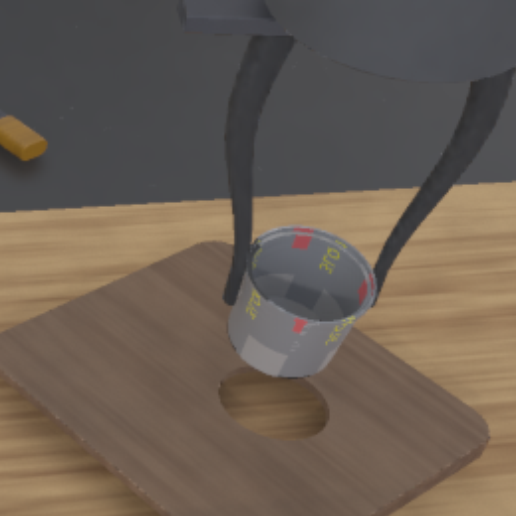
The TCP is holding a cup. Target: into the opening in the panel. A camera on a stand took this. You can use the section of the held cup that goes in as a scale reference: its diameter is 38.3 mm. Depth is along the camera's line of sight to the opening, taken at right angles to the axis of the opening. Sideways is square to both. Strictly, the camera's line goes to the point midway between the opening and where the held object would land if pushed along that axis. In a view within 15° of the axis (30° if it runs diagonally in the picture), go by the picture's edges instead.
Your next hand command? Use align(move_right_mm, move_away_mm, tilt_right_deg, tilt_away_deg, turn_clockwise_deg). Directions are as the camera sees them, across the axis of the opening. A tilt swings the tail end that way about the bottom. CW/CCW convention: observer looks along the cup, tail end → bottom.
align(5.8, -5.3, -4, 10, 0)
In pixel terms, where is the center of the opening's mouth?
[273, 401]
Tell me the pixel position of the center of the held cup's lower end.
[280, 336]
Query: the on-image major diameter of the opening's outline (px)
114 px
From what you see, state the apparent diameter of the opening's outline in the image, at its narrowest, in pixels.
69 px
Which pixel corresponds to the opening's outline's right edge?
[328, 420]
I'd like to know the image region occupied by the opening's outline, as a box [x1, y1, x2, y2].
[218, 365, 329, 440]
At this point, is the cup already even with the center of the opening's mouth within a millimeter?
No
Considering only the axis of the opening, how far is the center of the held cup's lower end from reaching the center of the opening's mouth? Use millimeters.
25.2 mm
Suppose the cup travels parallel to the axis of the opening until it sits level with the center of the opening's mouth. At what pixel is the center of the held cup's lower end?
[261, 388]
